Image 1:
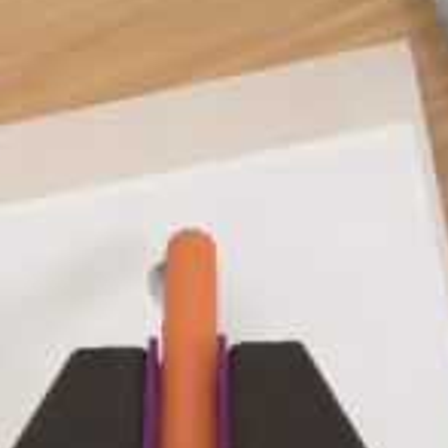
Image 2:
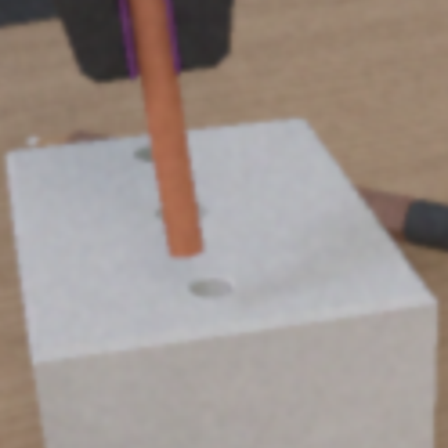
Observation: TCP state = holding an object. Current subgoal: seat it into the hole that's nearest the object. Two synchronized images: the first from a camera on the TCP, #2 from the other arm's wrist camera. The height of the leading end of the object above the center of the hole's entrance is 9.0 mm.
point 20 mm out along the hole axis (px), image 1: [150, 364]
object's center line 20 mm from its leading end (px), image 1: [190, 352]
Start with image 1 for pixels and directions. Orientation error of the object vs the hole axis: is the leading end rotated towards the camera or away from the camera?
towards
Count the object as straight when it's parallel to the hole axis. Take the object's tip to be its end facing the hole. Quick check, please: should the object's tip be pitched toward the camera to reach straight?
No
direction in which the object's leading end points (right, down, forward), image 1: [-0.01, -0.46, 0.89]
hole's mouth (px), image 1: [176, 287]
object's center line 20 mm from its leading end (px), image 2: [163, 104]
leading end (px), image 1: [191, 251]
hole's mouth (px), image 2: [211, 286]
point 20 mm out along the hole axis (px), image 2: [204, 152]
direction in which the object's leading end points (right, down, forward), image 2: [0.08, 0.93, 0.35]
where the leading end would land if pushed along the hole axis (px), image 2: [190, 311]
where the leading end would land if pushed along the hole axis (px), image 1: [201, 222]
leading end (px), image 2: [186, 251]
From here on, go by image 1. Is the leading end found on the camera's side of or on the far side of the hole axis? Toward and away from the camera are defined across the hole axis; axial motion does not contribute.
camera's side
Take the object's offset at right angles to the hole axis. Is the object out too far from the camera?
No
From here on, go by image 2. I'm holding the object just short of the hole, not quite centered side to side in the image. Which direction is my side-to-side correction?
Rightward.
